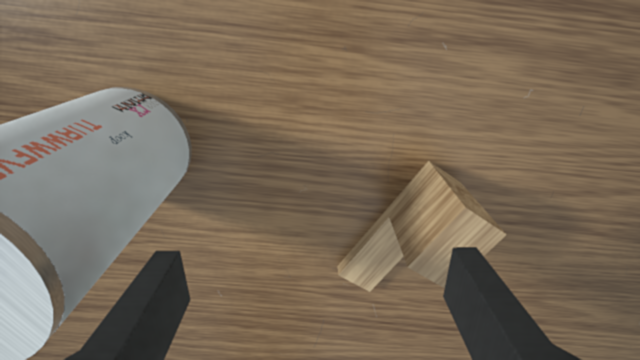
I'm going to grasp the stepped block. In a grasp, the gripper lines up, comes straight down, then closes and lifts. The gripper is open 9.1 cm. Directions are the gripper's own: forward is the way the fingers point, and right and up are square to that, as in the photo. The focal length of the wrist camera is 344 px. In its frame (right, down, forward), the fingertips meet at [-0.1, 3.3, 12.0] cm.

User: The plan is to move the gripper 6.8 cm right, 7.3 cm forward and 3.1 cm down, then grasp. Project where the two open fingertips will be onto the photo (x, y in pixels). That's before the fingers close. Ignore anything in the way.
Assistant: [355, 230] and [511, 229]

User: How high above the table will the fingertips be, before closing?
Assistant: 2.9 cm

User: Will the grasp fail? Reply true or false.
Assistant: false
